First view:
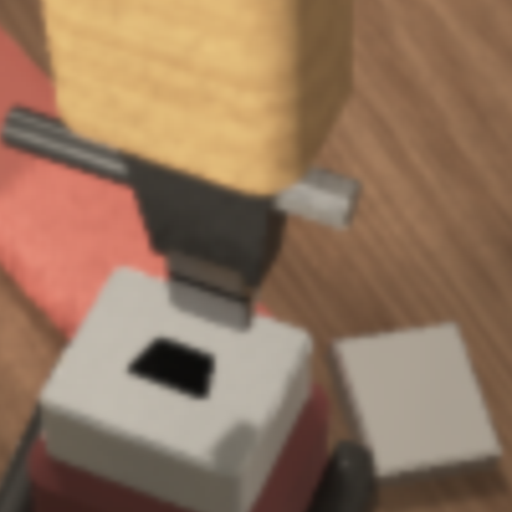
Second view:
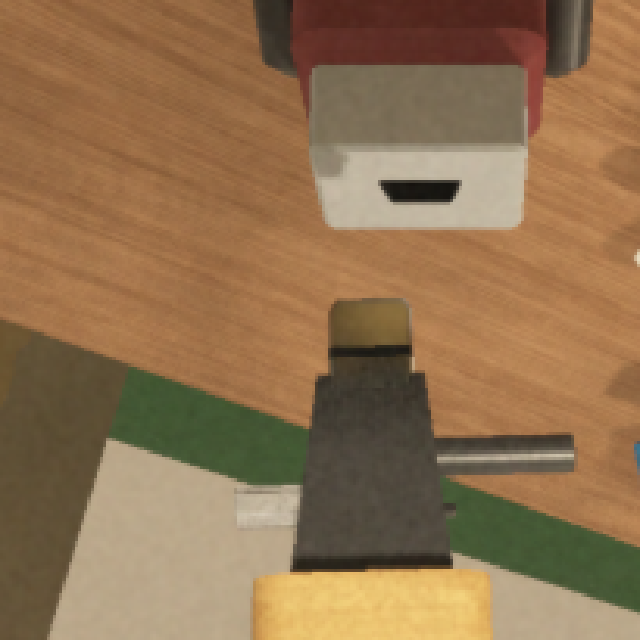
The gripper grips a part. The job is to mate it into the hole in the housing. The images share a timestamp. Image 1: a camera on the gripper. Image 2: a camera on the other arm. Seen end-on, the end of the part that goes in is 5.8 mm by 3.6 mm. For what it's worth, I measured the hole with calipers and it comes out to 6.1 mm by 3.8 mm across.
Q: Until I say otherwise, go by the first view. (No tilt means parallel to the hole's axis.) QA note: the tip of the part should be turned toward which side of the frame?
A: Left
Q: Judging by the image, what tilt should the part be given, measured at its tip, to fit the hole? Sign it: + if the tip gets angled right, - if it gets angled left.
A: -2°
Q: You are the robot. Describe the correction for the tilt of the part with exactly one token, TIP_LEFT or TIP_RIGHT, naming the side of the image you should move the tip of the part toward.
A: TIP_LEFT
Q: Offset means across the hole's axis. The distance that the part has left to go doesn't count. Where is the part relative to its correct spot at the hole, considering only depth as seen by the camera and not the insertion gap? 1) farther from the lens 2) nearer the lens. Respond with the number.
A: 2
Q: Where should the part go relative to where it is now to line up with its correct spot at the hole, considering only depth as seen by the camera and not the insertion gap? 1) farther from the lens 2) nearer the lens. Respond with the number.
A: 1
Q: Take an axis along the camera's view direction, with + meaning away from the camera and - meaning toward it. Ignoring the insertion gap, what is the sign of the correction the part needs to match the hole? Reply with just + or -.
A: +
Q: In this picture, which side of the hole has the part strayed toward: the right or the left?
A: It has strayed toward the right.
